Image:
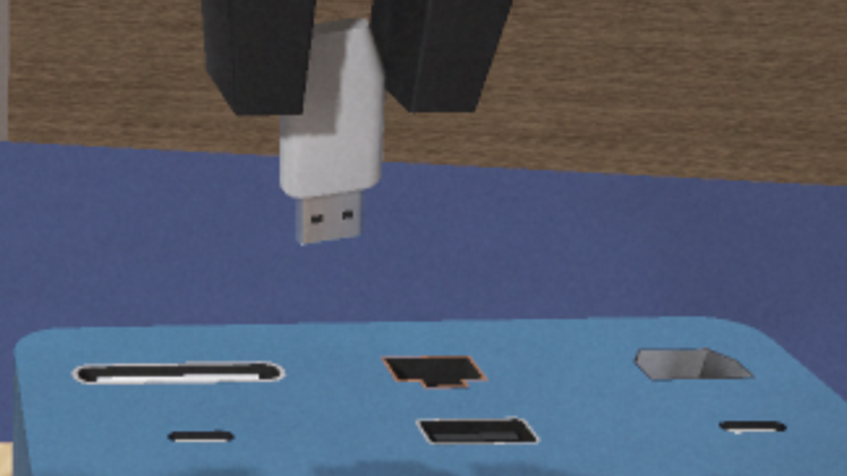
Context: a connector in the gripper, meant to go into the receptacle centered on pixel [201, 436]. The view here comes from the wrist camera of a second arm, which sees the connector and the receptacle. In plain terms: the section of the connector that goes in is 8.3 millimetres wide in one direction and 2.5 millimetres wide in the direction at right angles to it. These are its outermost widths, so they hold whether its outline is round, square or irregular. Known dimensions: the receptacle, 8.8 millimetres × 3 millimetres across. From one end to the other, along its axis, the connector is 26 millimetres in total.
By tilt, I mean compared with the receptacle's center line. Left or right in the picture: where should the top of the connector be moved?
Right
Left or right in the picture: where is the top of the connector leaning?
Left
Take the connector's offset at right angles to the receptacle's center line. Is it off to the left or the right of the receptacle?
right
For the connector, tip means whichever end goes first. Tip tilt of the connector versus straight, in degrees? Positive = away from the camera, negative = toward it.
+8.4°
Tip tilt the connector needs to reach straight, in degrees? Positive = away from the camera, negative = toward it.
-8.4°
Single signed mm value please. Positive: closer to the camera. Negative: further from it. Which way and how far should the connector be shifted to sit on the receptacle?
4.6
